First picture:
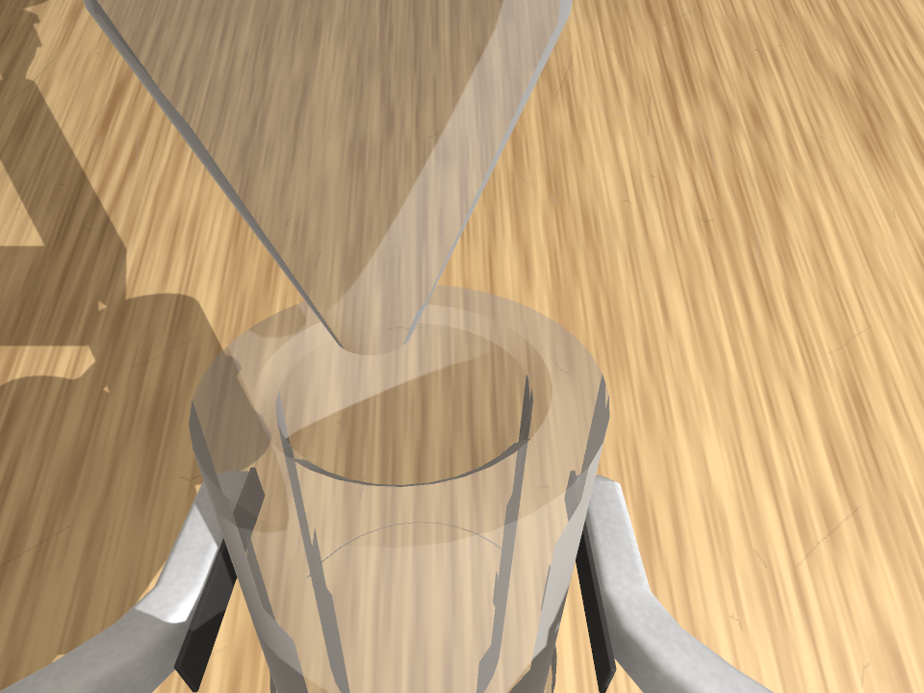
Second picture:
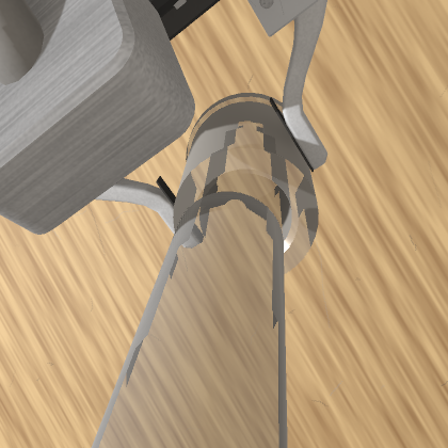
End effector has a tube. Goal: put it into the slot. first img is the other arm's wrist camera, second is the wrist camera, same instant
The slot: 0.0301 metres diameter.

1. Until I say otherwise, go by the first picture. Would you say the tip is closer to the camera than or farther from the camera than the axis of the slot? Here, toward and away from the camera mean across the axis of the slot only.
closer

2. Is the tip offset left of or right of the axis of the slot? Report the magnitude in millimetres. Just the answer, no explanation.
left, 3.2 mm
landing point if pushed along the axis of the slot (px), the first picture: (380, 422)
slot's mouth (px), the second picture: (245, 221)
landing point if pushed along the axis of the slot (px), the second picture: (235, 197)
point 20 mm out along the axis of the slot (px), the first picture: (400, 209)

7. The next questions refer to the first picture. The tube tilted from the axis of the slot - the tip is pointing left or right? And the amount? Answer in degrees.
0°
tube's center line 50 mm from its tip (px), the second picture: (221, 286)
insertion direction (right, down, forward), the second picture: [0.04, -0.58, 0.81]
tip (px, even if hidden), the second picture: (234, 211)
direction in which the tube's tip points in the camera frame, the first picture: [-0.03, 0.80, 0.60]
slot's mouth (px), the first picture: (406, 374)
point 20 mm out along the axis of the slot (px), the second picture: (244, 248)

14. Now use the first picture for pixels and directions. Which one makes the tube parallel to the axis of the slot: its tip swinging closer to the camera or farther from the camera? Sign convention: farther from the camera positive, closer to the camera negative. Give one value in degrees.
-3

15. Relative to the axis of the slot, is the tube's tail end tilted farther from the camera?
no
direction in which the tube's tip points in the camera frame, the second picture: [0.07, -0.54, 0.84]
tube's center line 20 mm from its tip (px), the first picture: (353, 99)
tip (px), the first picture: (373, 331)
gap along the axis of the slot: 11.2 mm

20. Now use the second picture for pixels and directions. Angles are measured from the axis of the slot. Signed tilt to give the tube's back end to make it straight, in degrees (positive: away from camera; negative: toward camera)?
+3°

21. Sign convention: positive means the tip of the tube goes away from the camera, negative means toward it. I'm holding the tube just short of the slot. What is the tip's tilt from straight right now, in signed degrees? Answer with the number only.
3
